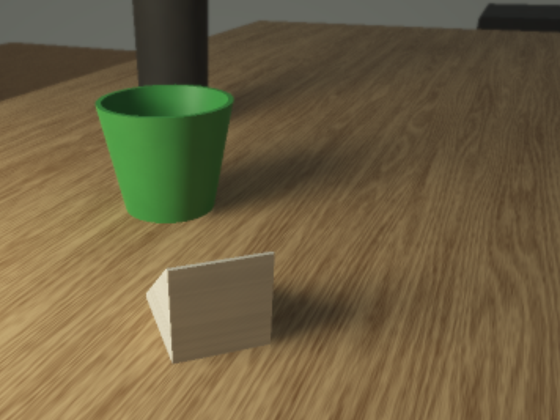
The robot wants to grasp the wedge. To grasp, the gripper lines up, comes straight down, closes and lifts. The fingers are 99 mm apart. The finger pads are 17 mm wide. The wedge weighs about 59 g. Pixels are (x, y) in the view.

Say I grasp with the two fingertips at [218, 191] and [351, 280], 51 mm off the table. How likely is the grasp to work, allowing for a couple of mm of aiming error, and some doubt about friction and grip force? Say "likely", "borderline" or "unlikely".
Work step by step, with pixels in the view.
Way in: clear.
Between the pads: nothing. They close 4 mm short of it.
Answer: unlikely
